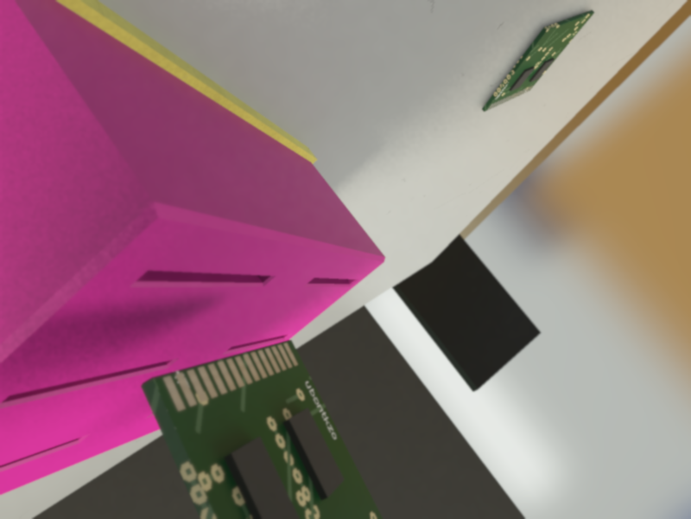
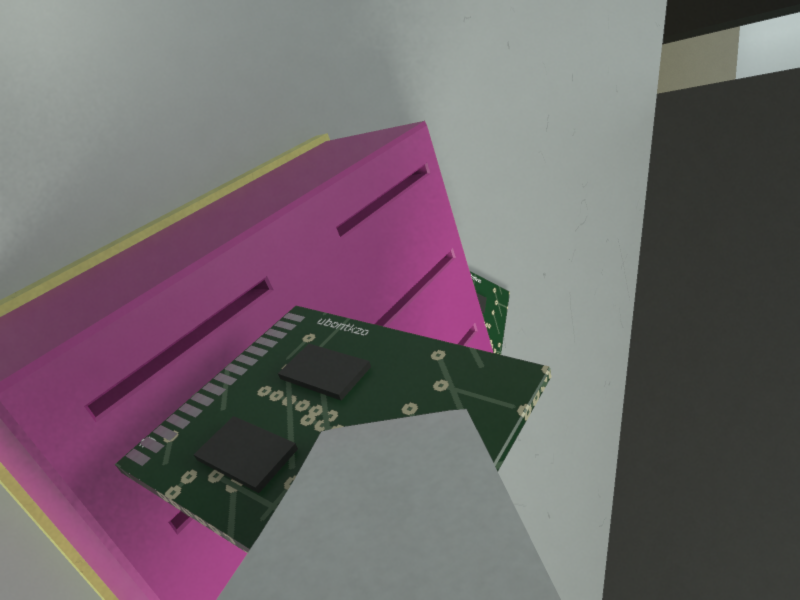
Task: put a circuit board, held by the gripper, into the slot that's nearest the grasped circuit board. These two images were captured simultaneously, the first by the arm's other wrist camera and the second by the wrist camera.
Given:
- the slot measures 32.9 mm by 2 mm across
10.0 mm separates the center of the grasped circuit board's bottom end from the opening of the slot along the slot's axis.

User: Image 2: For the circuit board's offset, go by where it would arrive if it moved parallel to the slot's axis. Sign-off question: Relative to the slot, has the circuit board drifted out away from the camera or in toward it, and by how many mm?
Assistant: In toward the camera, 0.7 mm

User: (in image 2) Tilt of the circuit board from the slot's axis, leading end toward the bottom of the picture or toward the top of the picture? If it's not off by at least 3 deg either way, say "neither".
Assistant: Up

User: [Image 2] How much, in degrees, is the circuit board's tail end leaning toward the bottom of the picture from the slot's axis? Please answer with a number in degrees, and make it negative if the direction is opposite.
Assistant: 6

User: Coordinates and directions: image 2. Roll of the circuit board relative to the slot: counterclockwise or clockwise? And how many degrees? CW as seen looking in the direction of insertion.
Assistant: Counterclockwise, 3 deg

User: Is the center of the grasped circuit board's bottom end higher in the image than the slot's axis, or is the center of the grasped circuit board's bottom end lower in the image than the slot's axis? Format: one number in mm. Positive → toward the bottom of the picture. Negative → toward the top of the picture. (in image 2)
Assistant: 4.6

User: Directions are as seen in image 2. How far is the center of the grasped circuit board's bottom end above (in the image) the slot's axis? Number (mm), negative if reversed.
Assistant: -4.6

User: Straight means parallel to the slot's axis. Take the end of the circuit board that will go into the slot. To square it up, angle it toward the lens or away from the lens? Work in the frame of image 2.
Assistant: Away from the lens

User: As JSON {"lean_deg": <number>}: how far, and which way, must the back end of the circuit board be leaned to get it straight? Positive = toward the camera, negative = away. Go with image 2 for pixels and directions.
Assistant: {"lean_deg": 6}
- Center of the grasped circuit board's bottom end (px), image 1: (231, 356)
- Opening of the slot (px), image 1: (218, 280)
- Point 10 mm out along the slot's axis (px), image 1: (260, 340)
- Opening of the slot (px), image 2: (192, 340)
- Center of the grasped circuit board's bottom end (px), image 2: (218, 378)
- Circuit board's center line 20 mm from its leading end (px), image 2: (326, 419)
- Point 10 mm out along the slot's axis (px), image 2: (230, 346)
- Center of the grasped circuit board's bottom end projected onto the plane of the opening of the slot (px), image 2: (180, 369)
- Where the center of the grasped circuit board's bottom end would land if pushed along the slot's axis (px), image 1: (188, 293)
